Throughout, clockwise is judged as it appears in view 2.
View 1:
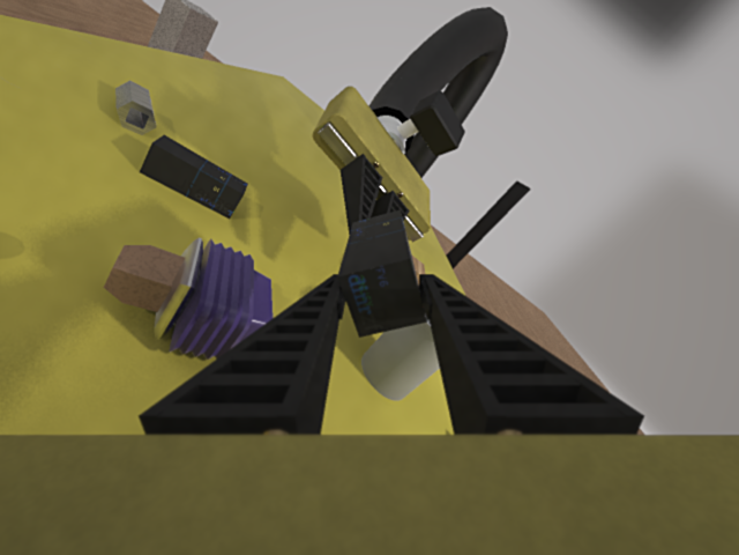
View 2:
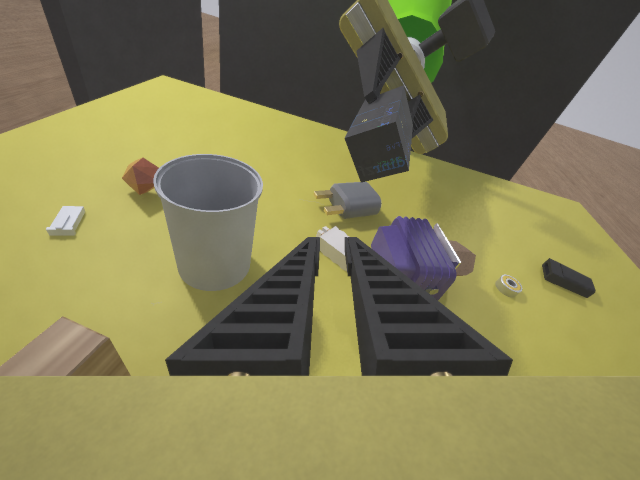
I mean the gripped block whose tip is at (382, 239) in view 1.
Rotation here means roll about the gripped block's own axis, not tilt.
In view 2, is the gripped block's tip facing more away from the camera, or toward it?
toward

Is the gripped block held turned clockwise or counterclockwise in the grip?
clockwise

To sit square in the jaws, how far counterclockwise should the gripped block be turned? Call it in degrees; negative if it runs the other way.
16
